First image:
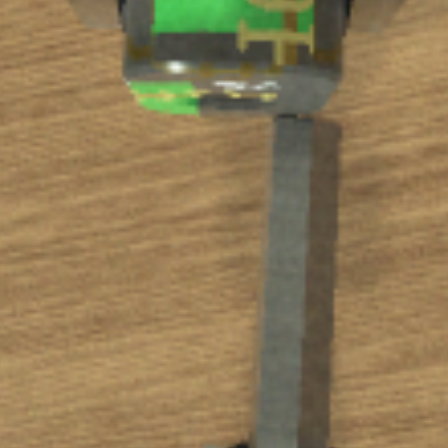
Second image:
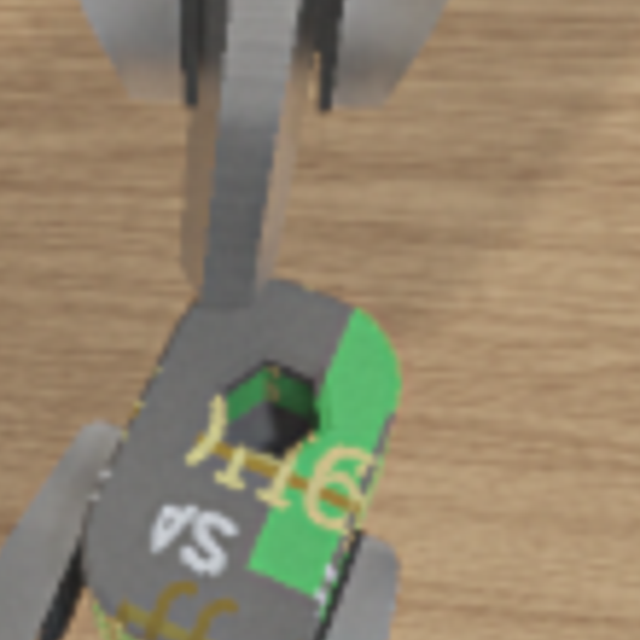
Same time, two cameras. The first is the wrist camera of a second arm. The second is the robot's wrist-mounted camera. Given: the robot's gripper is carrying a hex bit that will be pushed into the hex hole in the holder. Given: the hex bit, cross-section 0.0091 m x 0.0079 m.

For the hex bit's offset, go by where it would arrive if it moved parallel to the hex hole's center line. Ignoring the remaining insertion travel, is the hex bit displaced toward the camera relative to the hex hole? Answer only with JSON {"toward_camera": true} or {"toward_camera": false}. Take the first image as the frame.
{"toward_camera": false}

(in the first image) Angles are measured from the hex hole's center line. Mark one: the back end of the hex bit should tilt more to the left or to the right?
right

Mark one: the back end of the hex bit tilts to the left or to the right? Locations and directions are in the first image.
left

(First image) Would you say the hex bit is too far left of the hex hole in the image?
No

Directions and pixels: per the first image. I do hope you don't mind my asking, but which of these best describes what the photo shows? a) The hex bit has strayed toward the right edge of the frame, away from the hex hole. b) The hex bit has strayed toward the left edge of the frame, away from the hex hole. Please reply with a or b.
a
